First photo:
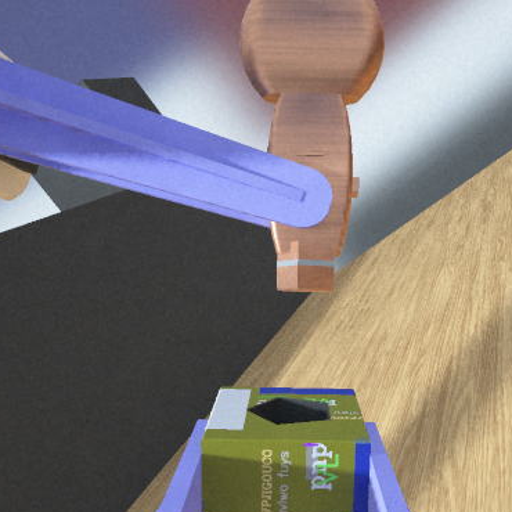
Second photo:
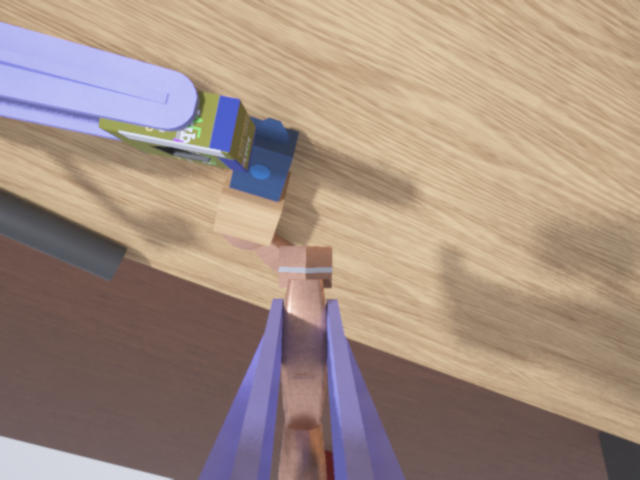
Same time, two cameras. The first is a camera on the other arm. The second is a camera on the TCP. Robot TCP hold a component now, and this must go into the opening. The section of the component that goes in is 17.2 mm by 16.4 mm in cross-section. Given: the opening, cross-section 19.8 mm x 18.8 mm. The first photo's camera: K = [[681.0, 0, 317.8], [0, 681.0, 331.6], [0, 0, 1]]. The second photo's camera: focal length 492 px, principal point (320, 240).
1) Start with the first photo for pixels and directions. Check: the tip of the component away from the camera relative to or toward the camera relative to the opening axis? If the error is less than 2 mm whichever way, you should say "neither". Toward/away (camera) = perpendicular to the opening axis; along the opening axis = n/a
Away
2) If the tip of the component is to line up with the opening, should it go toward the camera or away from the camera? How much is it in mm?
45 mm toward
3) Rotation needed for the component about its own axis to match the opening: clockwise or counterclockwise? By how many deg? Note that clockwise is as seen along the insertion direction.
2° counterclockwise
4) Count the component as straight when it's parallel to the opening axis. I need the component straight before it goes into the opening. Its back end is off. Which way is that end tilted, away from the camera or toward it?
Away from the camera.
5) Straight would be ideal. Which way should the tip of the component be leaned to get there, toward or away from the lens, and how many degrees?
Away from the lens, 10°
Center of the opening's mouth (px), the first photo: (291, 410)
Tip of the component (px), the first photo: (307, 291)
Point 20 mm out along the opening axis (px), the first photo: (293, 324)
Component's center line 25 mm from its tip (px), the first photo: (309, 204)
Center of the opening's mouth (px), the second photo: (183, 153)
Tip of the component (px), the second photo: (306, 246)
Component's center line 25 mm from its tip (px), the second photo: (304, 322)
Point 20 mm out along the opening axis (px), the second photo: (170, 214)
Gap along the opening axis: 21 mm
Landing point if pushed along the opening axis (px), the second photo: (318, 182)
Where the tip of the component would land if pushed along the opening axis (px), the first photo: (306, 363)
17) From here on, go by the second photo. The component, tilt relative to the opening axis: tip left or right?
Left
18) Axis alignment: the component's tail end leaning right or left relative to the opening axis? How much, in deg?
10° right
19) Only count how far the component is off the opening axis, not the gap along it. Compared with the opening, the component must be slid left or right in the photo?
Left
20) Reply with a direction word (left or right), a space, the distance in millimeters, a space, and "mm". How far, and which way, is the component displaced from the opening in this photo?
right 45 mm
